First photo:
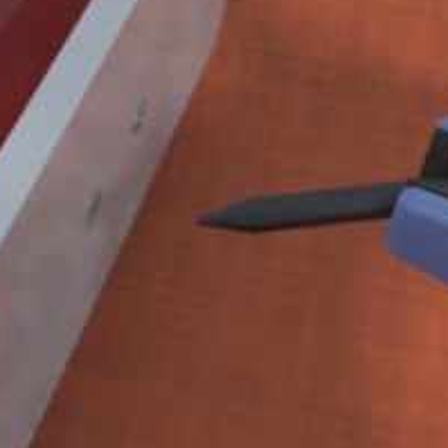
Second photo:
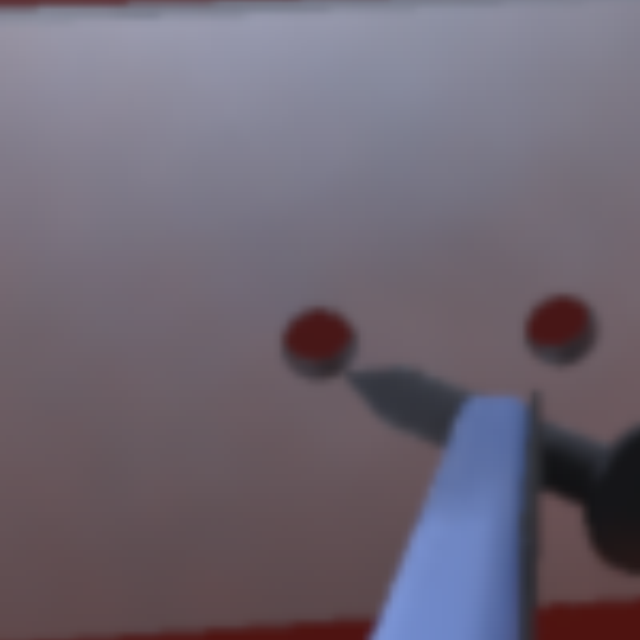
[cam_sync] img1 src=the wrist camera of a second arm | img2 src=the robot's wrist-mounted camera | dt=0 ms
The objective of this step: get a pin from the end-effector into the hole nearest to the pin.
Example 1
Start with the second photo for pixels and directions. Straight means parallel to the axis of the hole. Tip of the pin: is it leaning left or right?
Left.

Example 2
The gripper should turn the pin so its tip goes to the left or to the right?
So the tip goes to the right.

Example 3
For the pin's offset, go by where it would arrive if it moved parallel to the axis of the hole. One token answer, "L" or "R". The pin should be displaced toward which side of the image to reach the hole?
L

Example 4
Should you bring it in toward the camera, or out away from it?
Out away from it

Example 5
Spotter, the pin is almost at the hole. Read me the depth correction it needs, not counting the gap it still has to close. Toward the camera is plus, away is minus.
-1.9 mm

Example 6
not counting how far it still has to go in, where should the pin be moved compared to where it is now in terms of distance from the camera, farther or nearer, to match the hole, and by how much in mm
farther, 1.9 mm
